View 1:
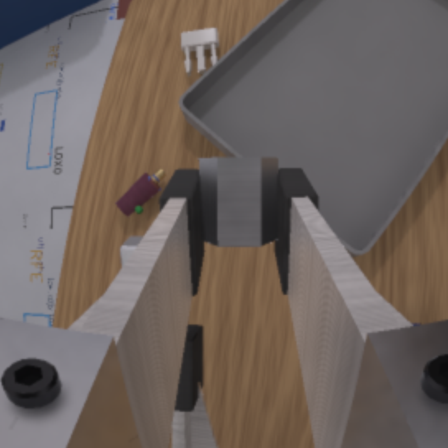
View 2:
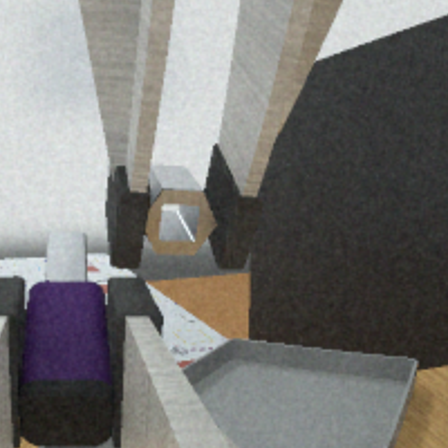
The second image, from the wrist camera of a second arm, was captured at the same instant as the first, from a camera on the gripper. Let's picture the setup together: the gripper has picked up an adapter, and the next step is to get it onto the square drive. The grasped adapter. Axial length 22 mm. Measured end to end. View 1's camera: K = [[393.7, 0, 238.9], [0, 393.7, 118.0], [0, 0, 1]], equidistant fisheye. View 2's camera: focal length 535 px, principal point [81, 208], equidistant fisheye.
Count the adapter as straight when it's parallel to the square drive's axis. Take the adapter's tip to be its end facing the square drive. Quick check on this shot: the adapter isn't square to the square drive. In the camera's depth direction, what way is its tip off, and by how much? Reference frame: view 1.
Toward the camera, 10.3°

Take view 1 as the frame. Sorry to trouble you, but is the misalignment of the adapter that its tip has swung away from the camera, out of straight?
No

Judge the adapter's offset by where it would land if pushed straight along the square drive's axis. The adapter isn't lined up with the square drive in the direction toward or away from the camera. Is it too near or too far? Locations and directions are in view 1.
Too near

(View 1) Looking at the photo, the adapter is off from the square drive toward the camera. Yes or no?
Yes
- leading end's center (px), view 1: [239, 240]
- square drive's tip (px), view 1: [139, 241]
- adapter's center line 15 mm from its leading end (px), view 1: [238, 185]
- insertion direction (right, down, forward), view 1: [0.01, 1.00, 0.06]
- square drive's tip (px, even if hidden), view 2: [66, 246]
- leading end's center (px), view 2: [179, 223]
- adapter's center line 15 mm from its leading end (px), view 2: [168, 203]
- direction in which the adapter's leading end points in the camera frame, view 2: [0.03, 0.35, -0.94]
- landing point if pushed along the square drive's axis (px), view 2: [181, 229]
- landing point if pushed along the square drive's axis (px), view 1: [239, 251]
